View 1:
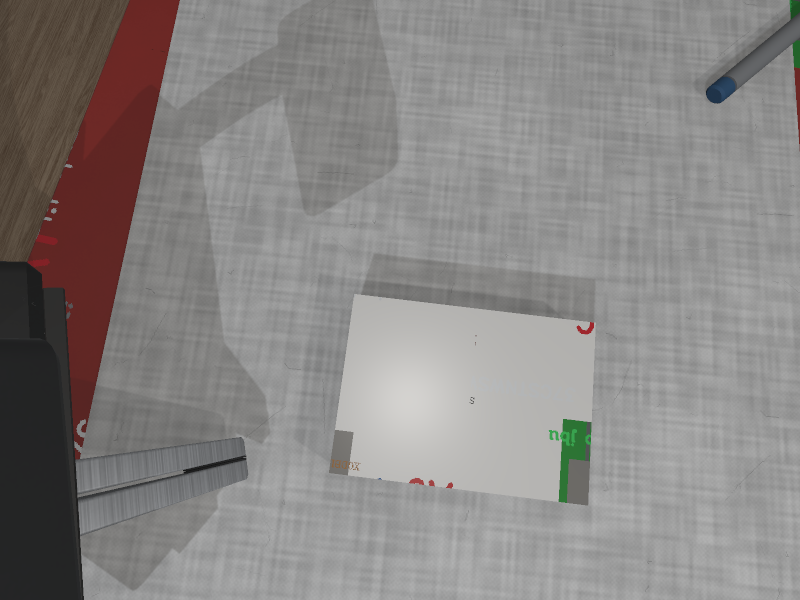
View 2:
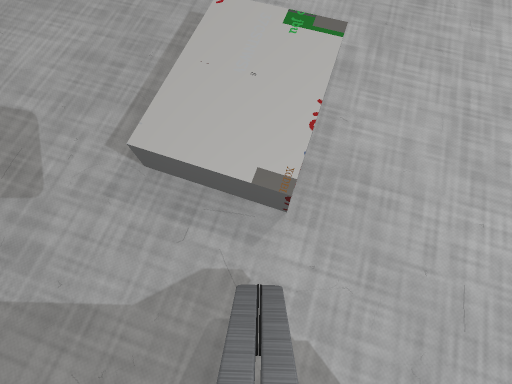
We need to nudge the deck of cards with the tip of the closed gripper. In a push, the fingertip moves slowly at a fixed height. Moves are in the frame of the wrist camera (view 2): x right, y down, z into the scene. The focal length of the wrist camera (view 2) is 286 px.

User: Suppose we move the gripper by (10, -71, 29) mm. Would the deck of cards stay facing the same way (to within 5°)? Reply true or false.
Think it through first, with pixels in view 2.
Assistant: The push goes from (259, 288) to (280, 103).
In view 2, it goes mostly up.
The center of mass is at (248, 92). Projected to the push's height, it's at (248, 87).
The push's line passes right of the center of mass.
Pushing up, right of the center of mass, turns it counterclockwise.
Answer: false
